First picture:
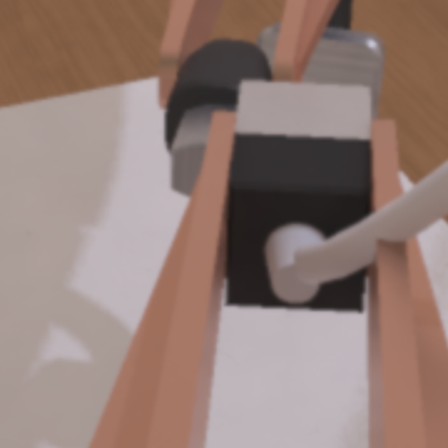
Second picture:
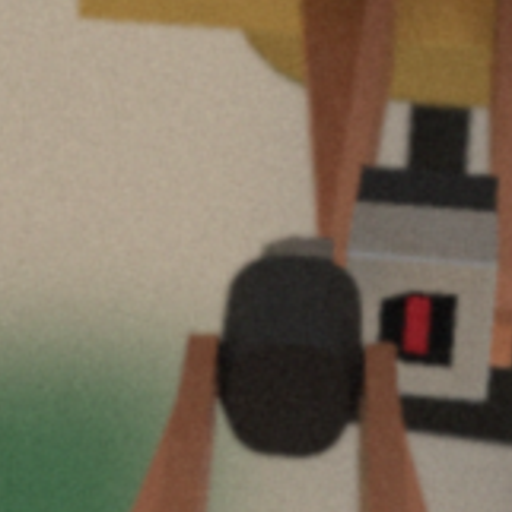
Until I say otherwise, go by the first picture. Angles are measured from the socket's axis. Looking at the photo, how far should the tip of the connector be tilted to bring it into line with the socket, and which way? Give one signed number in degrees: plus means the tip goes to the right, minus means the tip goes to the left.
4°
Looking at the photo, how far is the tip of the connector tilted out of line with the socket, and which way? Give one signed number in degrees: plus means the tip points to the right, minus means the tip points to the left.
-4°
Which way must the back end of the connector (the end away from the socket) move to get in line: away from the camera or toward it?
Toward it
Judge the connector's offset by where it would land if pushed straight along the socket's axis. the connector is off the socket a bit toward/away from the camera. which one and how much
away, 6.9 mm
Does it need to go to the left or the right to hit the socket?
right
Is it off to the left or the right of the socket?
left
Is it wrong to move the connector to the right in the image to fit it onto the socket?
No
